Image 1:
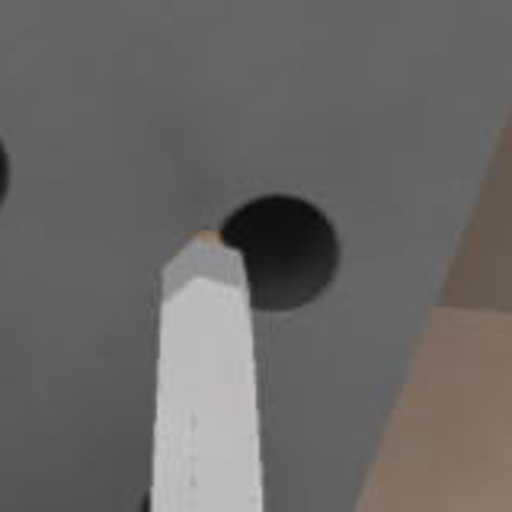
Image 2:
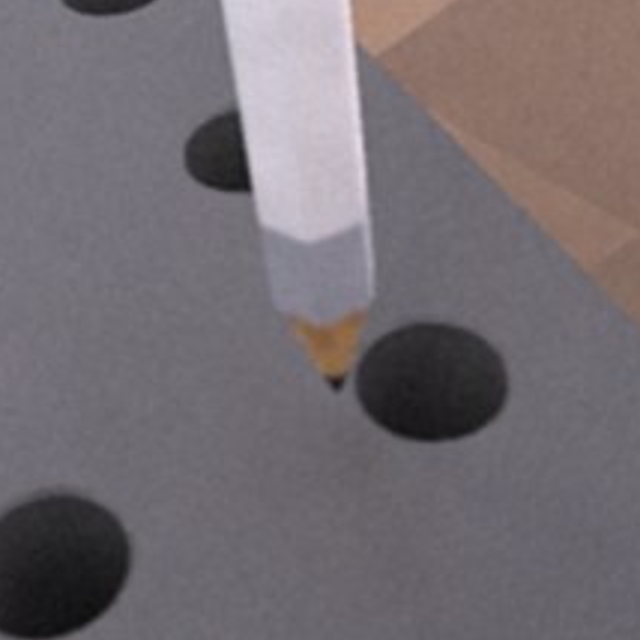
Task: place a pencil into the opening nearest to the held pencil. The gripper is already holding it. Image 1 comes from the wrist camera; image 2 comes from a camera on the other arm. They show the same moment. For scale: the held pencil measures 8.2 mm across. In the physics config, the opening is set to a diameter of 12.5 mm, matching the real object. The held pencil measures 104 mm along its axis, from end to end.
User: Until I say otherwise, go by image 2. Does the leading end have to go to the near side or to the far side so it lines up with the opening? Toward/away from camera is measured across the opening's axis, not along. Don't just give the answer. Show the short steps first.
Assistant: Image 2: leading end at (337, 388), opening at (431, 376)
Image 1: leading end at (206, 231), opening at (276, 257)
Let g be the gap along the axis, d the offset away from image 2's camera, and s the offset to the right in image 2
s ≈ -7.6 mm
In image 2 it looks -0.9 mm out along the axis: 0.63 g + 0.78 d + 0.04 s = -0.9
In image 1 it looks -3.2 mm out along the axis: 0.41 g - 0.58 d + 0.7 s = -3.2
Solving: g = 1.9 mm, d = -2.3 mm
Answer: far side

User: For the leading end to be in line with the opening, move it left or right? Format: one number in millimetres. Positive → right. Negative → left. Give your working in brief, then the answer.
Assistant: Leading end at (337, 388), opening at (431, 376)
Gap along the axis ≈ 1.9 mm
Pushed straight in, it lands at (338, 403)
Its miss has a component of 93.9 px left
Scale that way ≈ 12.4 px/mm
Offset = 93.9 / 12.4 = 7.6 mm
Answer: 7.6

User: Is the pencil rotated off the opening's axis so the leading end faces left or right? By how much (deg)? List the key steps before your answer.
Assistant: Leading end at (337, 388)
30 mm back along its center line: (299, 94)
If it were straight, that would be at (308, 99)
The difference has a component of 9.7 px left
At about 15.41 px/mm, that's 9.7 / 15.41 = 0.6 mm
Its tail end leans asin(0.6 / 30) = 1° that way, so its leading end points right
Answer: right, 1°

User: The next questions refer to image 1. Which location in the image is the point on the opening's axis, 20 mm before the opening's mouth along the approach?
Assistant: (286, 349)

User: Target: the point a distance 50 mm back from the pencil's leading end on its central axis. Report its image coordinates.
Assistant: (208, 494)

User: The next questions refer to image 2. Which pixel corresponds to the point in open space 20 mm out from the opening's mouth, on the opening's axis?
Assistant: (427, 199)

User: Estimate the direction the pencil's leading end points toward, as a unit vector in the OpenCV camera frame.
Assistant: [0.12, 0.72, 0.68]

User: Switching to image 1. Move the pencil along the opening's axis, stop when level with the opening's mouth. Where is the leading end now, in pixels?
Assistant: (206, 224)
